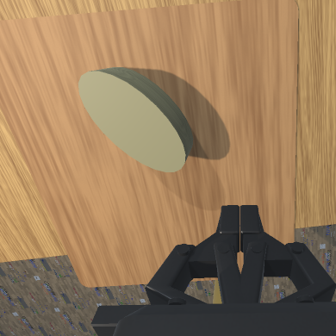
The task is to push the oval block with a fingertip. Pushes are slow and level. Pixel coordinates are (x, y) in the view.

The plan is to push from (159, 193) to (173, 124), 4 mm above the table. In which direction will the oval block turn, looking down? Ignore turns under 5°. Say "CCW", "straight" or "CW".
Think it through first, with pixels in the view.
In the view, it goes mostly up.
The center of mass is at (143, 119). Projected to the push's height, it's at (149, 114).
The push's line passes right of the center of mass.
Pushing up, right of the center of mass, turns it counterclockwise.
Answer: CCW
